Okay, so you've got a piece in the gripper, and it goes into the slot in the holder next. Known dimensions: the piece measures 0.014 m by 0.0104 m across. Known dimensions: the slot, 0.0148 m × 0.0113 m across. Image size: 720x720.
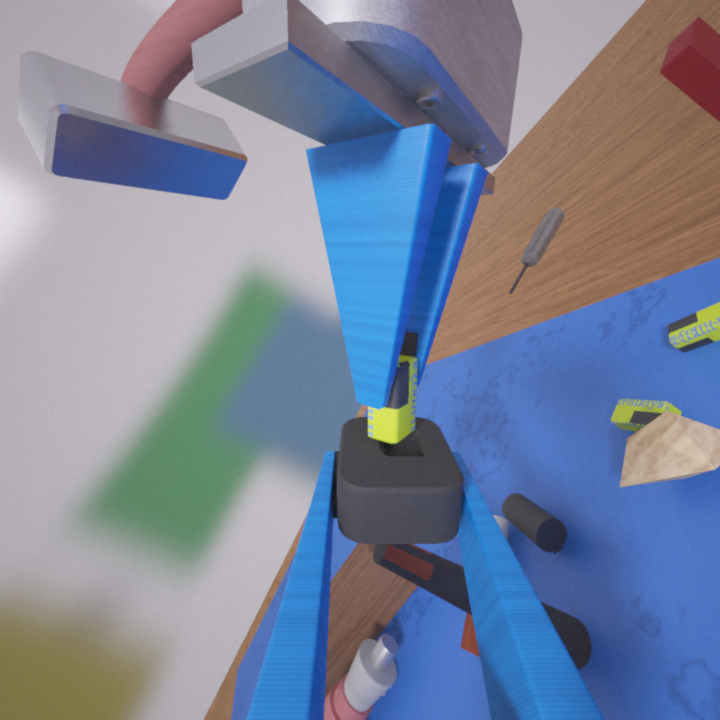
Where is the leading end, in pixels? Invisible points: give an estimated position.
(392,434)

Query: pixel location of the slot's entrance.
(402,440)

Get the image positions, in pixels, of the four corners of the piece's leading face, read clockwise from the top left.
(369,437), (389,424), (413,430), (394,444)

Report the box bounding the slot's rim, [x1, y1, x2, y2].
[382, 429, 424, 453]

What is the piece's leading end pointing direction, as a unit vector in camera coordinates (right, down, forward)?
[0.00, 0.98, 0.20]

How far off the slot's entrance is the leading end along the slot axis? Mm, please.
1 mm

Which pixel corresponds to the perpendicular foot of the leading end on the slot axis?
(402,438)

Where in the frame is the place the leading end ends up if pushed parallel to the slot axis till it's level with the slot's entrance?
(391,436)

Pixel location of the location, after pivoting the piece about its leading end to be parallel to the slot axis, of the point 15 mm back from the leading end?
(393,389)

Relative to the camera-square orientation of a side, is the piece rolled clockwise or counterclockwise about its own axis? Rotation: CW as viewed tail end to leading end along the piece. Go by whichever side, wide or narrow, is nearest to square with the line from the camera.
clockwise

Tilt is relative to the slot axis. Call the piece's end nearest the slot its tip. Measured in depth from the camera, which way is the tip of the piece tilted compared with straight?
Toward the camera

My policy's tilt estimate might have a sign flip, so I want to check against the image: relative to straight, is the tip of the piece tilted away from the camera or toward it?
The tip is tilted toward the camera.

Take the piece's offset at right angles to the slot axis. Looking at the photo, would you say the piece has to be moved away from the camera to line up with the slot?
No

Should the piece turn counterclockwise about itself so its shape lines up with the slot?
yes
